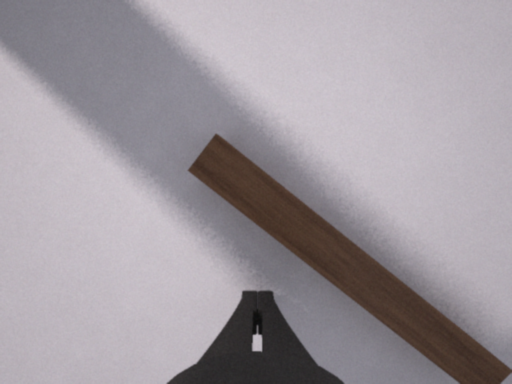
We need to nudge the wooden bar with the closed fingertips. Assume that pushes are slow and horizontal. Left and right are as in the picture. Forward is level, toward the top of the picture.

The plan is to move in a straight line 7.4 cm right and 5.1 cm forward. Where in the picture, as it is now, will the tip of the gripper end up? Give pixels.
(388, 216)

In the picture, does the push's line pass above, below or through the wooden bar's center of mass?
Above it

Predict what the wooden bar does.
It slides, and turns clockwise by about 30° (seen from above).
